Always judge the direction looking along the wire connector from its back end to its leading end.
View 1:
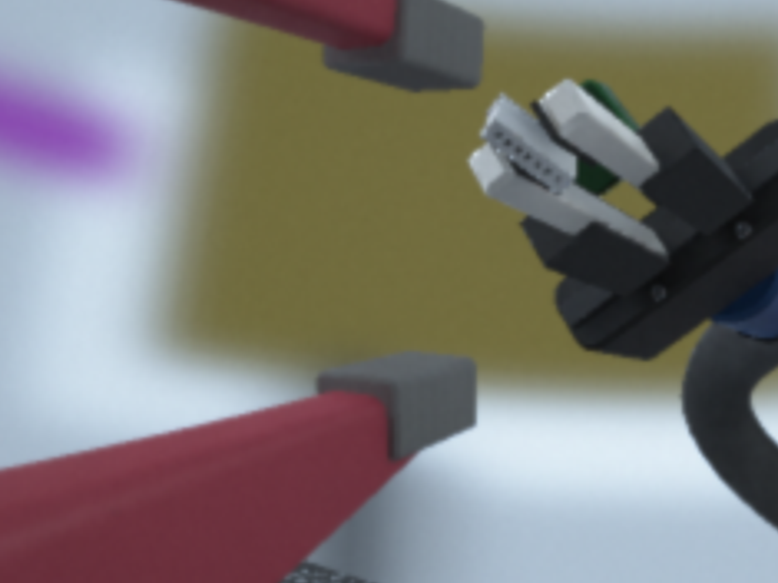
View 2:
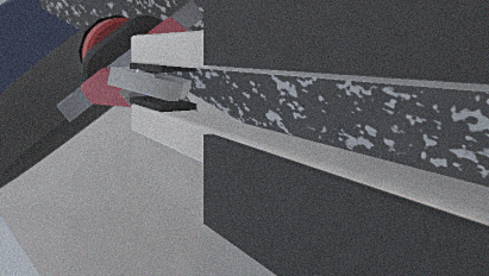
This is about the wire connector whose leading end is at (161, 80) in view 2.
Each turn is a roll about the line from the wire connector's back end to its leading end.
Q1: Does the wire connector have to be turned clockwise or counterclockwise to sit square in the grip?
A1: counterclockwise
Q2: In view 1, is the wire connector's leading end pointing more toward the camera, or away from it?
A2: toward
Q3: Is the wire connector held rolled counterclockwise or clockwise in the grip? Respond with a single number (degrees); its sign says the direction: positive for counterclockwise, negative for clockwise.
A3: -13
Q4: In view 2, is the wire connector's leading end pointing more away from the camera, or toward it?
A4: away
